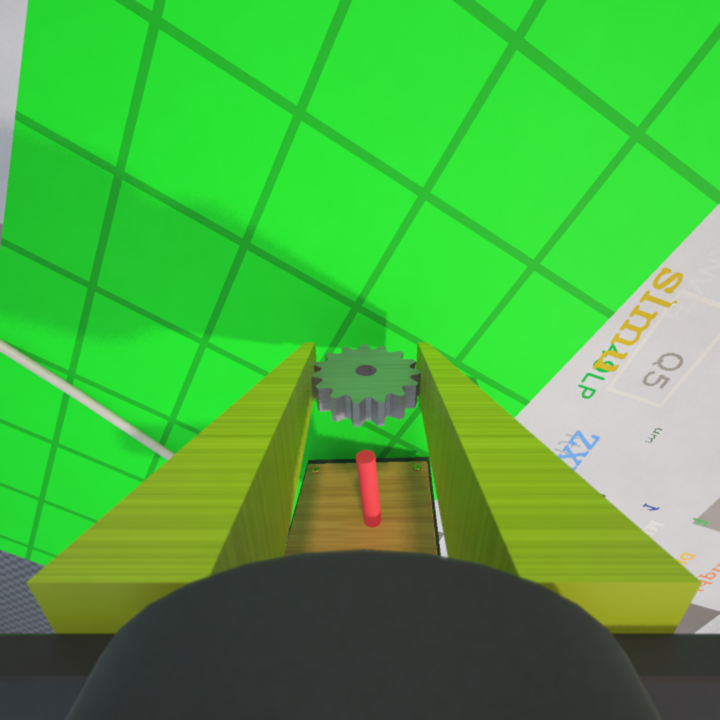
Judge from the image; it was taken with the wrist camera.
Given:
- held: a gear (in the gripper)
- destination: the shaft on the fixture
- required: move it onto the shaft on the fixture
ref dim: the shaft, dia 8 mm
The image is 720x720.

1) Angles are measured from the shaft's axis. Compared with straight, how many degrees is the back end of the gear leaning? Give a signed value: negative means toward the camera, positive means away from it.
-3°

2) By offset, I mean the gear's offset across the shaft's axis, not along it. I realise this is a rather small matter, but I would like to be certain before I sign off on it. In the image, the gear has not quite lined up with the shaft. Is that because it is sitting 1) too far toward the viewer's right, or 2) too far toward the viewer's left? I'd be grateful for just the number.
1

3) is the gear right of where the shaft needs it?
yes

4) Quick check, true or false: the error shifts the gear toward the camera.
False

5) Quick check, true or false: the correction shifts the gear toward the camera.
True

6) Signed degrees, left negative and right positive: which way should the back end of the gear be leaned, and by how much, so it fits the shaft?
-5°
